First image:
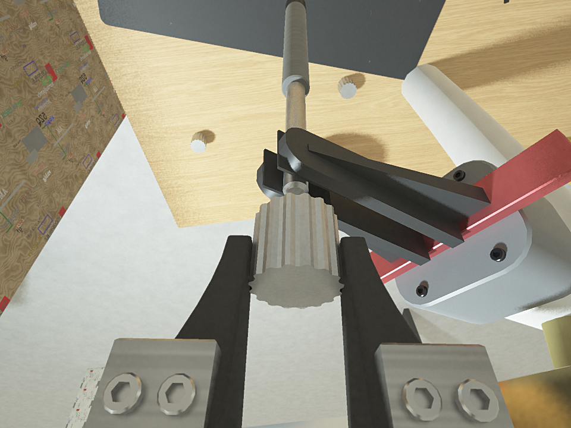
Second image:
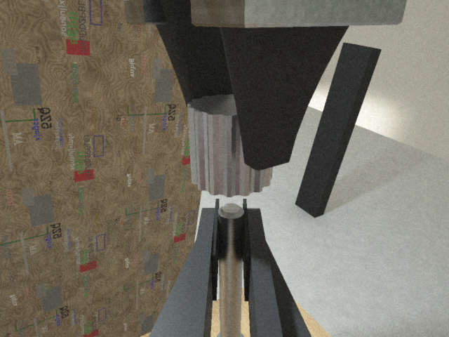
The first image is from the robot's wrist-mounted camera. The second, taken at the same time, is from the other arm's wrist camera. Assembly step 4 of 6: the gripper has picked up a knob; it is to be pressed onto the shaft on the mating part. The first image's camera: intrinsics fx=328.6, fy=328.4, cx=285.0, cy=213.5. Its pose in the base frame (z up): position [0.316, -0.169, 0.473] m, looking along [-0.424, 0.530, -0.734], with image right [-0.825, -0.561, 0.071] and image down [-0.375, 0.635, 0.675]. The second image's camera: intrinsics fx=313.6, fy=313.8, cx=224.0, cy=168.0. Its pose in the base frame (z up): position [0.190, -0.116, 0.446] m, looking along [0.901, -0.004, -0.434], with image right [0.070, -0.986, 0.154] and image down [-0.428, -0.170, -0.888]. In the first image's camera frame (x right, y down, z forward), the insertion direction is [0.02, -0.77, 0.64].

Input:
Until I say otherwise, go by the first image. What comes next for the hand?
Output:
It's lined up and straight, so push it straight on.
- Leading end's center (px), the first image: [295, 220]
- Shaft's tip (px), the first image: [295, 193]
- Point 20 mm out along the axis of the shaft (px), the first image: [295, 246]
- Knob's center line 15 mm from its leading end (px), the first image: [295, 265]
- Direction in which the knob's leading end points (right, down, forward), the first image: [0.02, -0.77, 0.64]
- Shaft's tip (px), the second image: [231, 207]
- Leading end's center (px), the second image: [231, 176]
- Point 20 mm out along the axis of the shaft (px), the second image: [231, 147]
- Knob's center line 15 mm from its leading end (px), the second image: [231, 128]
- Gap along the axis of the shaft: 0.011 m
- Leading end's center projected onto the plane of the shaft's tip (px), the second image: [231, 207]
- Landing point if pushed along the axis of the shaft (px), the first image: [295, 193]
